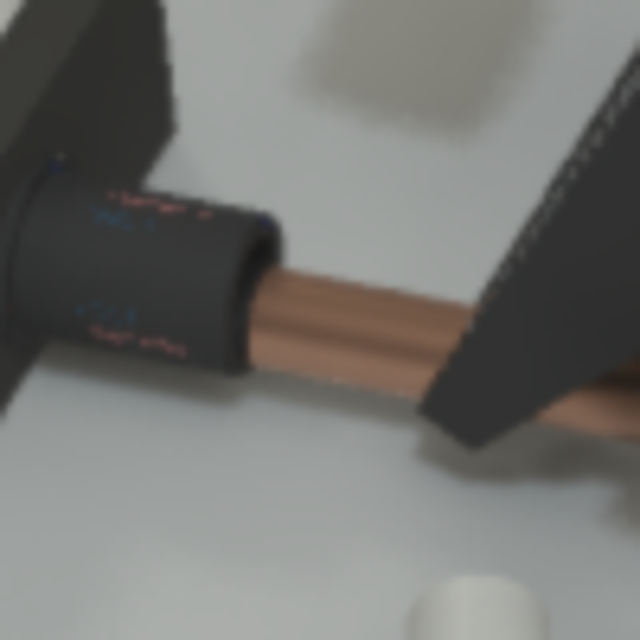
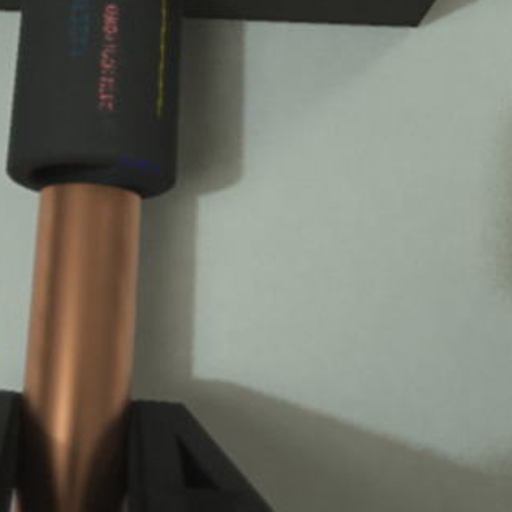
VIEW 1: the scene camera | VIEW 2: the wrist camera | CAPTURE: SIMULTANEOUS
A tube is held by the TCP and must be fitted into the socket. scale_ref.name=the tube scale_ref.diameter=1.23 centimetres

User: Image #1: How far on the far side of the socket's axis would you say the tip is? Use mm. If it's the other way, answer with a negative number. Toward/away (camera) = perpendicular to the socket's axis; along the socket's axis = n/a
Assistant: 2
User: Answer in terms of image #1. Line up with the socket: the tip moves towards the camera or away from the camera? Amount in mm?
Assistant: towards, 2 mm
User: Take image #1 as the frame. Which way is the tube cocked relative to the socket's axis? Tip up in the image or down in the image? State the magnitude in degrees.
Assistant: 0°
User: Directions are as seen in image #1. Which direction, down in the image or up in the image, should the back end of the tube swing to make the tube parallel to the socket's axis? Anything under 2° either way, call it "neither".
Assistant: neither
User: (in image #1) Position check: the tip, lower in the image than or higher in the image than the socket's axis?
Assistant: lower
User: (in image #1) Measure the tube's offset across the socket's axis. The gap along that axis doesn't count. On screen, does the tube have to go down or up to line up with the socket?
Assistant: Up
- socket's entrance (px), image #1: (255, 296)
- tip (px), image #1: (267, 316)
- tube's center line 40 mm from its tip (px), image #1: (584, 379)
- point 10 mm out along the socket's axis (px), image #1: (334, 311)
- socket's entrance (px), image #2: (90, 181)
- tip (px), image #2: (90, 197)
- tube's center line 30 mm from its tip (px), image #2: (72, 460)
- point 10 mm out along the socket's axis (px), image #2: (85, 265)
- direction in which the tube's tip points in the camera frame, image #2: [0.07, -0.95, 0.31]
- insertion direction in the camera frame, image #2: [0.07, -0.95, 0.31]
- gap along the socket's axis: 1 mm
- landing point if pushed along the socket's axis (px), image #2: (90, 187)
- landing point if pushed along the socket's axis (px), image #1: (257, 314)
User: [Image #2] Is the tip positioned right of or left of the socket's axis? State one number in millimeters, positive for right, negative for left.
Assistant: 0
